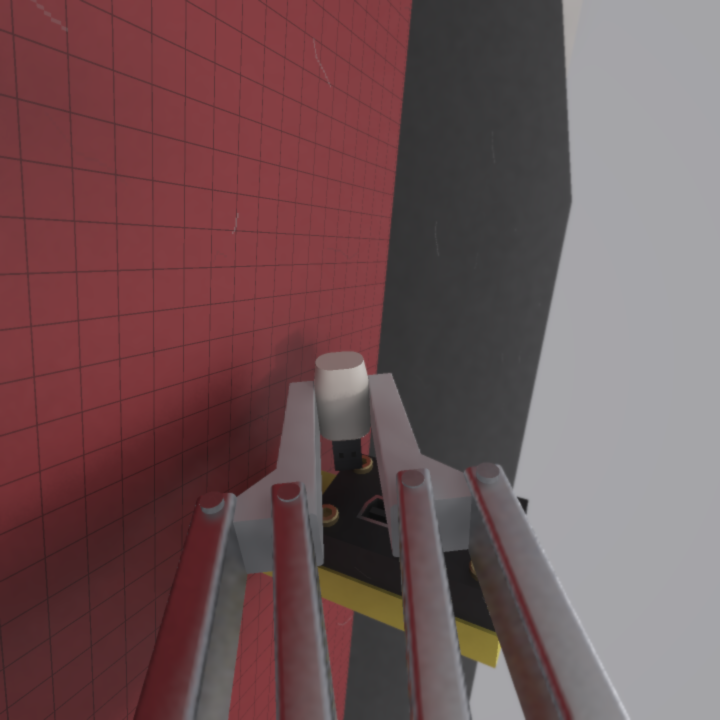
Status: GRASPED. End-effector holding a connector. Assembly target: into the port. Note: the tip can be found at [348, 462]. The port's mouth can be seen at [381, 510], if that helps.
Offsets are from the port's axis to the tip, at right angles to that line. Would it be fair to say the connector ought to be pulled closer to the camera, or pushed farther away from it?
pulled
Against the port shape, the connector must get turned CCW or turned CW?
CW
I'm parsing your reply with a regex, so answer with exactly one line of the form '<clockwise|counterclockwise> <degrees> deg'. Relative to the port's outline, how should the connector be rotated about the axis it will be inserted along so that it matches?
clockwise 31 deg
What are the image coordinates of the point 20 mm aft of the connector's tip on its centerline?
[343, 405]
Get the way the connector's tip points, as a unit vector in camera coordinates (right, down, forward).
[0.06, 0.87, 0.49]
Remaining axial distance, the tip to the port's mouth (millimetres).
9 mm
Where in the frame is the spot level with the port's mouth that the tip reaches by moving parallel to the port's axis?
[350, 484]
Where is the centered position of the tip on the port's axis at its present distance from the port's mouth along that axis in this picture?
[379, 487]
